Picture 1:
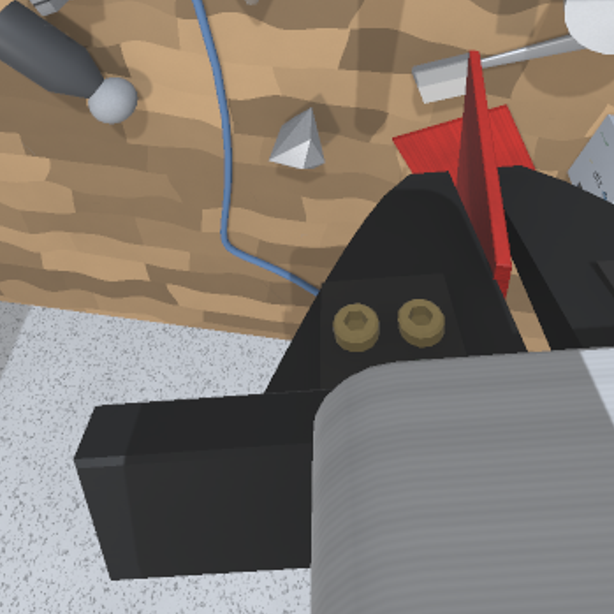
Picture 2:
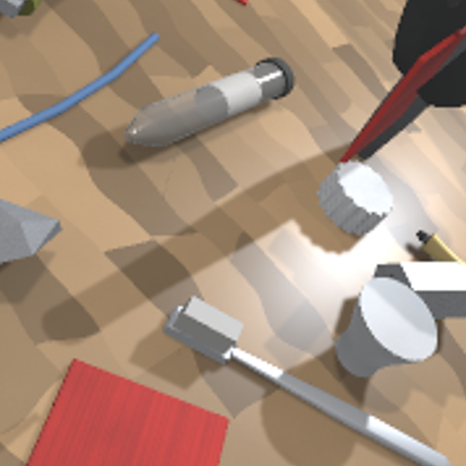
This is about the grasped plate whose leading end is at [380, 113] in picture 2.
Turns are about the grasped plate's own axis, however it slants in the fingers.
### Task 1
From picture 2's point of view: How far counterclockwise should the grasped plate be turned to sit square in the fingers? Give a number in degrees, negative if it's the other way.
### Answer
-11

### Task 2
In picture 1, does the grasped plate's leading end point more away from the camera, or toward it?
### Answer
away
